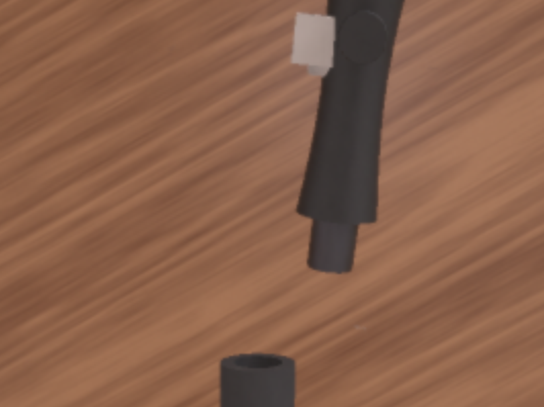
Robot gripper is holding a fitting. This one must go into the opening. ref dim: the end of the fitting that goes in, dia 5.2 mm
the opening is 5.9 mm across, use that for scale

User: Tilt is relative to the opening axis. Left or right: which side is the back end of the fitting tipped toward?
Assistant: Right
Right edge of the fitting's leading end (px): [352, 270]
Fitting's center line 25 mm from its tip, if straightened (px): [337, 22]

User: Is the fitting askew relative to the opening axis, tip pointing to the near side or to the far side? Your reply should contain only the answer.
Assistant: Far side

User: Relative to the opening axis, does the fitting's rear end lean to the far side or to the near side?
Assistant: Near side
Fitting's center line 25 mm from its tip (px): [362, 23]
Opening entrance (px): [257, 362]
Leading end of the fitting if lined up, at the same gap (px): [258, 263]
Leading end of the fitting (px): [329, 267]

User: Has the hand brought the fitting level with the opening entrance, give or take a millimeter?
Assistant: No
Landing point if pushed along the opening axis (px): [326, 368]
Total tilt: 7°
